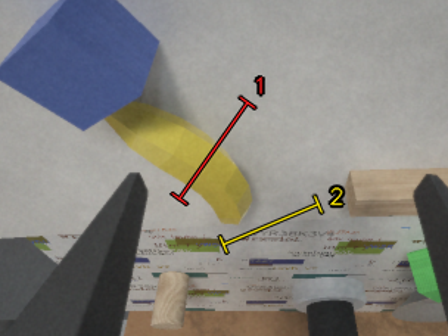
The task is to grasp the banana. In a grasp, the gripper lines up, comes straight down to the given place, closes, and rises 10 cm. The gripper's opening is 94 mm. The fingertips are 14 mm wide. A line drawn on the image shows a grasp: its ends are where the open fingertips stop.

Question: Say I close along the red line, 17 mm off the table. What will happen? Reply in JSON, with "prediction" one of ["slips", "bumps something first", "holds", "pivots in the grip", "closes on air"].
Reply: {"prediction": "slips"}
